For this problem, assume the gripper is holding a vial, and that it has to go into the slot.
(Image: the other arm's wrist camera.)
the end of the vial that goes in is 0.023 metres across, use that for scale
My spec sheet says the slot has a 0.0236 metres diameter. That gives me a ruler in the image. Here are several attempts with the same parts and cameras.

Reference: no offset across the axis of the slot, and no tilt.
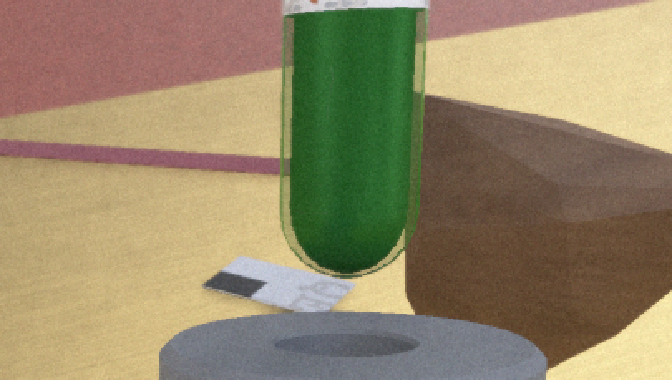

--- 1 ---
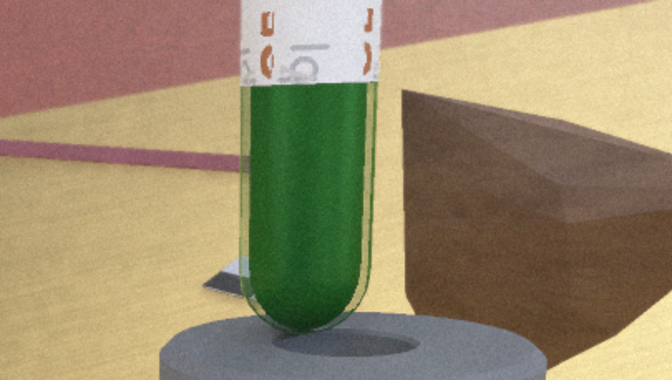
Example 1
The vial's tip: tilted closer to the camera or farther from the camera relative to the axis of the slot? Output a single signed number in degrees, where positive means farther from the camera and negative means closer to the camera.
0
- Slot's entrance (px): (344, 341)
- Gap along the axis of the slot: 0.5 mm

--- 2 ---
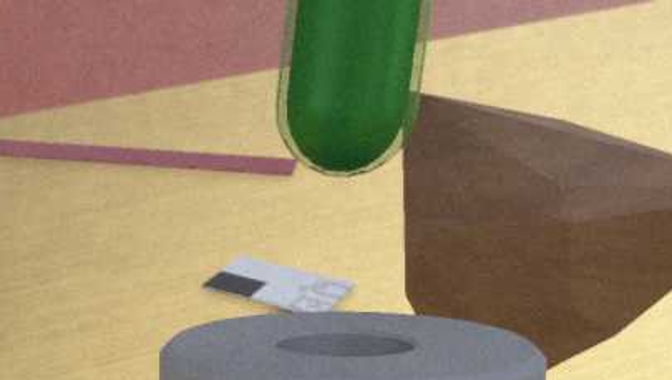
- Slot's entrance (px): (344, 341)
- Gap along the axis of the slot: 28.7 mm
